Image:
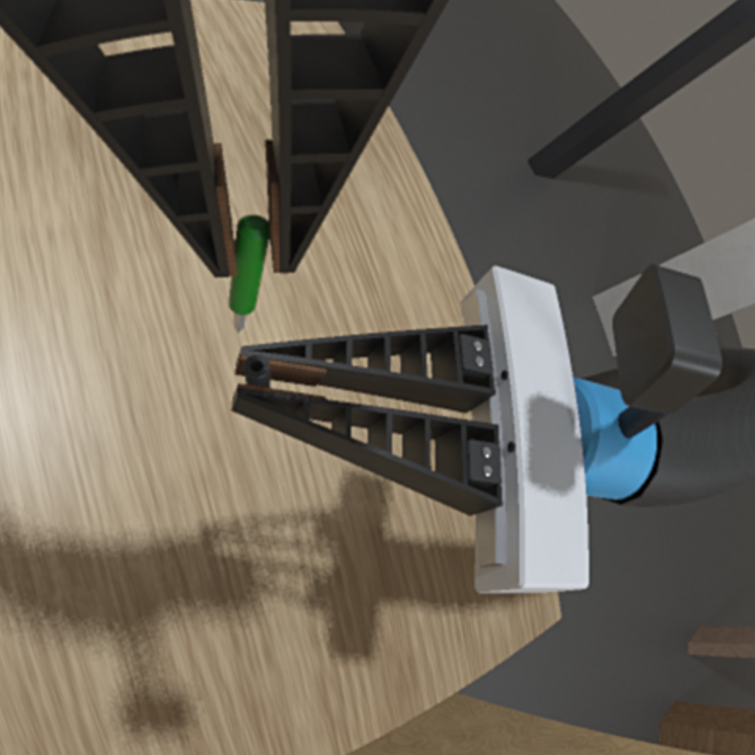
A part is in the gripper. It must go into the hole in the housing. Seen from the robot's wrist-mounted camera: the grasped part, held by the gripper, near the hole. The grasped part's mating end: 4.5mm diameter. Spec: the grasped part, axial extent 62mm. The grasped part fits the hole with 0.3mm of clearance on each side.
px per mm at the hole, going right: 2.6

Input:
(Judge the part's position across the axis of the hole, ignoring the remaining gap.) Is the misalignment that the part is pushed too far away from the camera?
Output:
Yes

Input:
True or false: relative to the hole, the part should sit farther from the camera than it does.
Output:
False
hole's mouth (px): x=256, y=365
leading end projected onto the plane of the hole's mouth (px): x=240, y=349
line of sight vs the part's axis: 29°
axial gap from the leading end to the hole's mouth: 13.4 mm
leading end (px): x=237, y=332

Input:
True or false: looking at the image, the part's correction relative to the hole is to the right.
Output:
True

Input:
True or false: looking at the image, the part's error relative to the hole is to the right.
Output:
False

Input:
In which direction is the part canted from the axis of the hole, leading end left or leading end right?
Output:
left
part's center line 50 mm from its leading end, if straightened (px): x=224, y=246

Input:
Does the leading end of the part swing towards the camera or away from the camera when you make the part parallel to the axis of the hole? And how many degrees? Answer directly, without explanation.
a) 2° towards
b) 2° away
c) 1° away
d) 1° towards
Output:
a

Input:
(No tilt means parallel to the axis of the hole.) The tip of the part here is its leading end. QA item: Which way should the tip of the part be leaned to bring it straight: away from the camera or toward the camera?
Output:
The tip should be leaned 2° toward the camera.
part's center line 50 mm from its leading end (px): x=250, y=248
